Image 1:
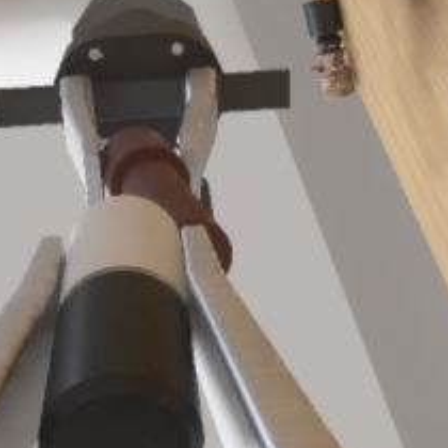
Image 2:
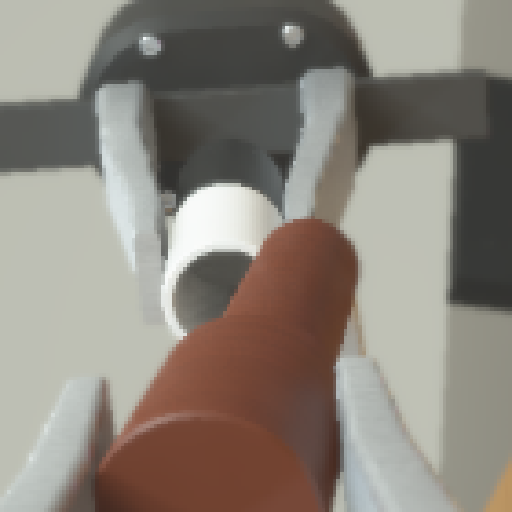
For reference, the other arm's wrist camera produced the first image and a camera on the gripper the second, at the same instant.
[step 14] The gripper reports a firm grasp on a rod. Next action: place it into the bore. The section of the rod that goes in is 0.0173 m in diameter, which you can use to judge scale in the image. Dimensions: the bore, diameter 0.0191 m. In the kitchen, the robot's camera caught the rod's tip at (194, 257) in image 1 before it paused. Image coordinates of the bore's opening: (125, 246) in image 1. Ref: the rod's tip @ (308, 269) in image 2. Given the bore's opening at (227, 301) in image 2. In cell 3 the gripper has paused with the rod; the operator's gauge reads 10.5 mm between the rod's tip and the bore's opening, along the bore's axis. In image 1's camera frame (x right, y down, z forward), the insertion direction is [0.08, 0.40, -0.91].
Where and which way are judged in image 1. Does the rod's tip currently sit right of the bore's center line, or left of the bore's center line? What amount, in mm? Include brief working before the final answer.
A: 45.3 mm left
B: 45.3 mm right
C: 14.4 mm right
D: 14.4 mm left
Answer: Tip at (194, 257), bore at (125, 246)
Gap along the axis ≈ 10.5 mm
Pushed straight in, it lands at (198, 279)
Its miss has a component of 70.3 px right
Scale that way ≈ 4.88 px/mm
Offset = 70.3 / 4.88 = 14.4 mm
Final answer: C
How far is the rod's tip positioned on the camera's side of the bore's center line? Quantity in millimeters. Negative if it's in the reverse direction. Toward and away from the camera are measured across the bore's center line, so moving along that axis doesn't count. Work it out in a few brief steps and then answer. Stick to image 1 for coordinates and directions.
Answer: Tip at (194, 257), bore at (125, 246)
Gap along the axis ≈ 10.5 mm
Pushed straight in, it lands at (198, 279)
Its miss has a component of 38.3 px farther from the camera
Scale that way ≈ 4.38 px/mm
Offset = 38.3 / 4.38 = 8.7 mm
Final answer: -8.7
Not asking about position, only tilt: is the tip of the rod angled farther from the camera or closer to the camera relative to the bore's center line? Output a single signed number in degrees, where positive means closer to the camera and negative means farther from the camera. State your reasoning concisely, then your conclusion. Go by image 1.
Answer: Tip at (194, 257)
50 mm back along its center line: (159, 200)
If it were straight, that would be at (182, 178)
The difference has a component of 19.3 px farther from the camera
At about 3.41 px/mm, that's 19.3 / 3.41 = 5.7 mm
Its rear end leans asin(5.7 / 50) = 7° that way, so its tip points closer to the camera
Final answer: 7
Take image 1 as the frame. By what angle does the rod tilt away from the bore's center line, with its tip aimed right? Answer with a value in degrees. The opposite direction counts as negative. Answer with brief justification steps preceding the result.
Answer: Tip at (194, 257)
50 mm back along its center line: (159, 200)
If it were straight, that would be at (182, 178)
The difference has a component of 24.3 px left
At about 3.65 px/mm, that's 24.3 / 3.65 = 6.7 mm
Its rear end leans asin(6.7 / 50) = 8° that way, so its tip points right
Final answer: 8
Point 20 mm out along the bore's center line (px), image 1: (126, 208)
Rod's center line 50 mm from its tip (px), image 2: (270, 364)
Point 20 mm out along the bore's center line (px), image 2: (225, 347)
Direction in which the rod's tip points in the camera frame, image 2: [0.08, -0.33, 0.94]
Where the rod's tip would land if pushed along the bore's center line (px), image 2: (306, 247)
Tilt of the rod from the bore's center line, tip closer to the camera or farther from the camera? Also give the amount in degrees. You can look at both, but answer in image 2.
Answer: Farther, 6 deg
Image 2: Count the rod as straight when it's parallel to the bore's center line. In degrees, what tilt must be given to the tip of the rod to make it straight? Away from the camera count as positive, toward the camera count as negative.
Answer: -6°
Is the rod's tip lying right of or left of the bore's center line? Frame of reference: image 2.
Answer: Right
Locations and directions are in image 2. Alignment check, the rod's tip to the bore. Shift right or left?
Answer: Left
